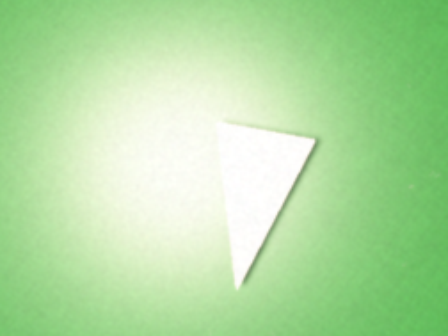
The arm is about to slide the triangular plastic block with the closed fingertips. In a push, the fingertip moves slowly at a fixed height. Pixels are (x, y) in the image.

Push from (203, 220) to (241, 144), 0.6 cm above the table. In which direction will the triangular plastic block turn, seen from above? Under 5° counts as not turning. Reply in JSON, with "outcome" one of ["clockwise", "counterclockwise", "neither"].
{"outcome": "clockwise"}
